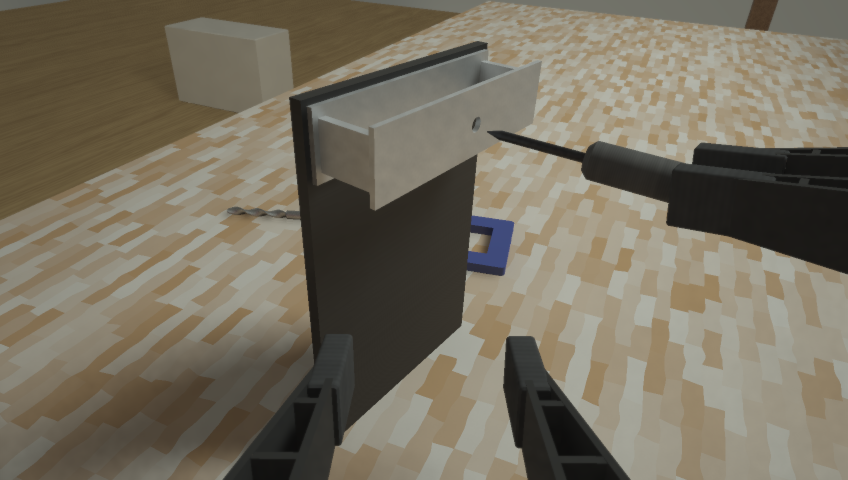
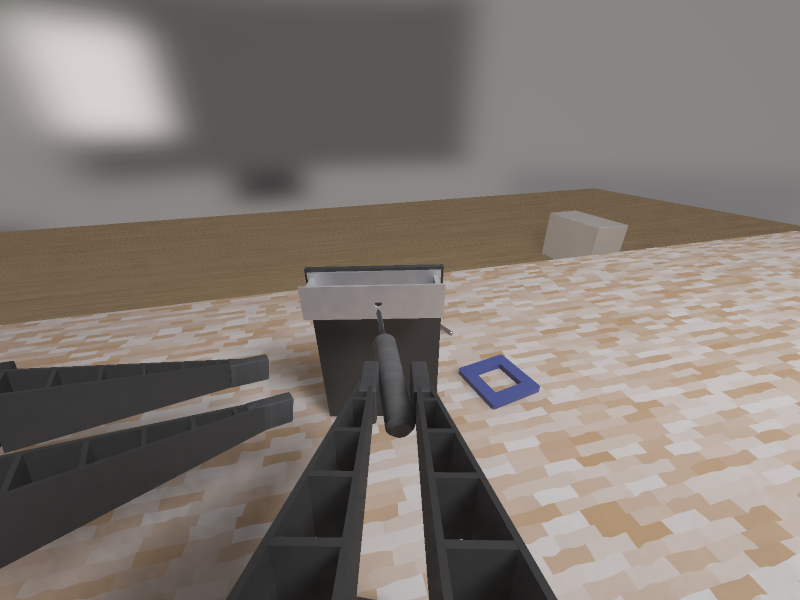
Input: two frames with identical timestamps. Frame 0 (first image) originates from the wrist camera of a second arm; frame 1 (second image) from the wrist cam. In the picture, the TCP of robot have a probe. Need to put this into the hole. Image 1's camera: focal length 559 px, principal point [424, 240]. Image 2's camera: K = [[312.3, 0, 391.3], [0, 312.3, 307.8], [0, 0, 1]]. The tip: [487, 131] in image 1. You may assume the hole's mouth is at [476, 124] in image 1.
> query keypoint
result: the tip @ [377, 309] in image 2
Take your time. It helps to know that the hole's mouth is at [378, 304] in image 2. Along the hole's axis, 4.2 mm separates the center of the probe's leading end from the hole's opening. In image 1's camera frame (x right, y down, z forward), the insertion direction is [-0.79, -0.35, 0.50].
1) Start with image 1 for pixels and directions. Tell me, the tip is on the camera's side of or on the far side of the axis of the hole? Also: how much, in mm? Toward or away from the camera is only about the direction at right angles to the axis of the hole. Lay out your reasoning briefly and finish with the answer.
Image 1: tip at [487, 131], hole at [476, 124]
Image 2: tip at [377, 309], hole at [378, 304]
Let g be the gap along the axis, d the offset away from image 1's camera, and s the offset downward in image 1
s ≈ 1.2 mm
In image 1 it looks 3.9 mm out along the axis: 0.88 g + 0.48 d = 3.9
In image 2 it looks 0.2 mm across the axis (right is positive): 0.97 d - 0.26 s = 0.2
Solving: g = 4.1 mm, d = 0.5 mm
=> far side, 0.5 mm
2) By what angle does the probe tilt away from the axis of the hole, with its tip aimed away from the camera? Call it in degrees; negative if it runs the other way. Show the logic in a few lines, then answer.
If it were straight, the probe would be seen about 62° from end-on
It's seen about 71° from end-on
Its back end leans 71 - 62 = 9° away from the camera, so its tip points towards the camera
=> -9
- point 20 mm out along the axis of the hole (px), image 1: [531, 140]
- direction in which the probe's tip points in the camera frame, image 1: [-0.87, -0.32, 0.37]
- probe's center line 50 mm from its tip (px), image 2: [388, 362]
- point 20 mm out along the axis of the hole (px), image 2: [376, 320]
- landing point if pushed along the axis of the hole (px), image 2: [378, 305]
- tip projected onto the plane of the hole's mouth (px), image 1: [476, 128]
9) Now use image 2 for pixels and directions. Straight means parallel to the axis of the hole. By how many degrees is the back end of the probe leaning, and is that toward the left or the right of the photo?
9°, toward the right.
